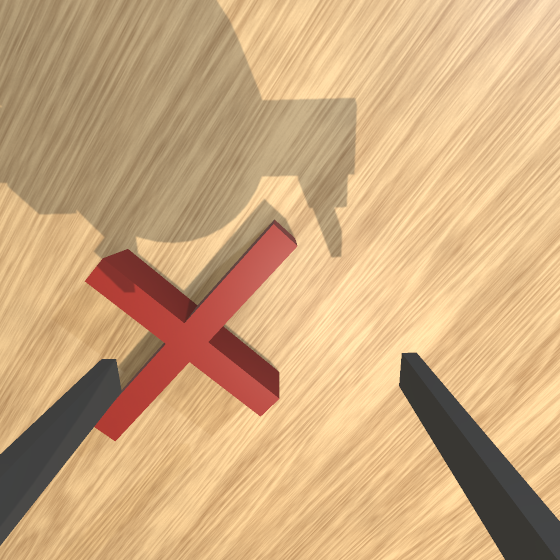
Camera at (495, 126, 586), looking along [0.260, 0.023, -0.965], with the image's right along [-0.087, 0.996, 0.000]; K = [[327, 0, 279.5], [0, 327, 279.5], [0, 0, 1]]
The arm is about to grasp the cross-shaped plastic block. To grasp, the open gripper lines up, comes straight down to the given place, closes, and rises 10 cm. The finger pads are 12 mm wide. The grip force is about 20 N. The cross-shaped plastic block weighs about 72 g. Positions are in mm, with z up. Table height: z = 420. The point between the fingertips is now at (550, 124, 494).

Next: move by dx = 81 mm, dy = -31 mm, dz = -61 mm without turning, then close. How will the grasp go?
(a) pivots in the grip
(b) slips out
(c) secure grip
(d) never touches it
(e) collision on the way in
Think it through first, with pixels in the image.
Open fingertips: (121, 439) and (279, 436)
Their height above the table: 14 mm
Way in: clear.
Between the pads: nothing. They close 3 mm to the side of it.
Answer: d
